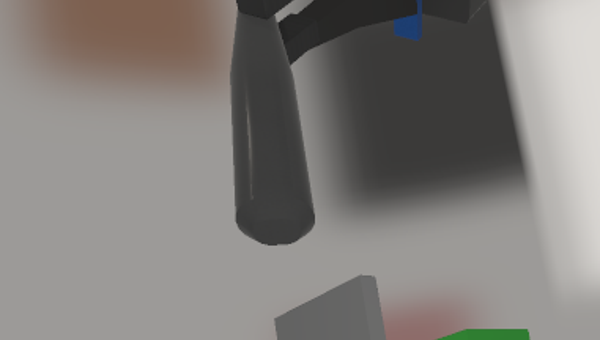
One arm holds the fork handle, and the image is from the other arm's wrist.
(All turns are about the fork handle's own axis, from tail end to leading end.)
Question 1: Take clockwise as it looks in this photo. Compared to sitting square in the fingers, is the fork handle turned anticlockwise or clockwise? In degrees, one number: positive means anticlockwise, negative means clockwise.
-6
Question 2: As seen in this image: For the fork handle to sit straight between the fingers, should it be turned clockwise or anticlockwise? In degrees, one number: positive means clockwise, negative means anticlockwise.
-6
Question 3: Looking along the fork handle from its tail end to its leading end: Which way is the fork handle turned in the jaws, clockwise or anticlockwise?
anticlockwise
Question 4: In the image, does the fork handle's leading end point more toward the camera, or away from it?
toward
